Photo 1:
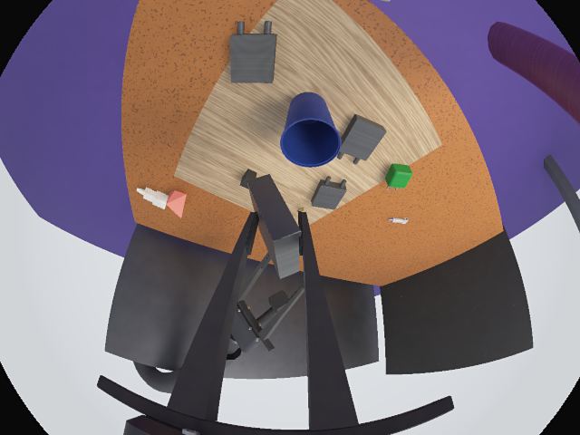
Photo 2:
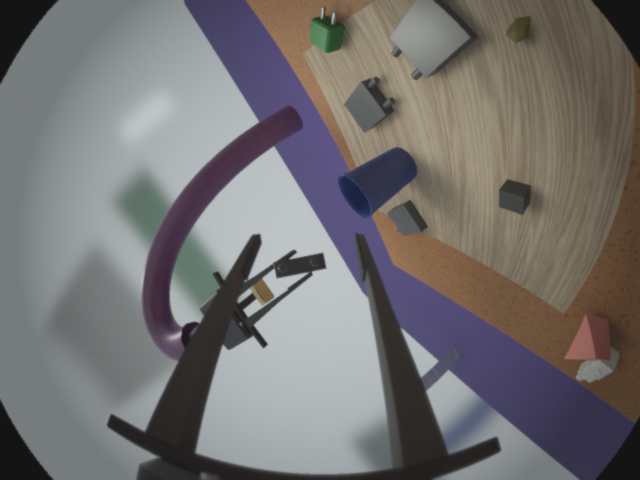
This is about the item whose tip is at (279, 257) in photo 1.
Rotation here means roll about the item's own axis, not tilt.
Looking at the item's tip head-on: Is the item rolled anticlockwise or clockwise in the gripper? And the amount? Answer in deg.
24° clockwise

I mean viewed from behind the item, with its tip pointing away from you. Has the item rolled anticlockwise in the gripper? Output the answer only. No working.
Yes
